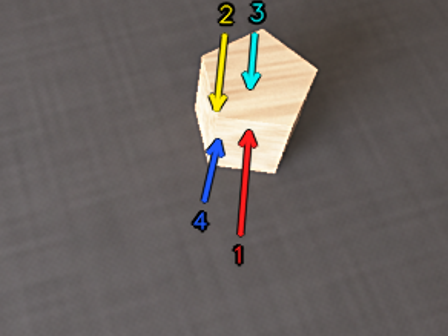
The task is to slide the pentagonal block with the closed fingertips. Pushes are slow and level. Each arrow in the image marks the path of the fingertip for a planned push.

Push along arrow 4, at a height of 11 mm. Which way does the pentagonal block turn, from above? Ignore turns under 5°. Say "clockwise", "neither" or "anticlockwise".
clockwise
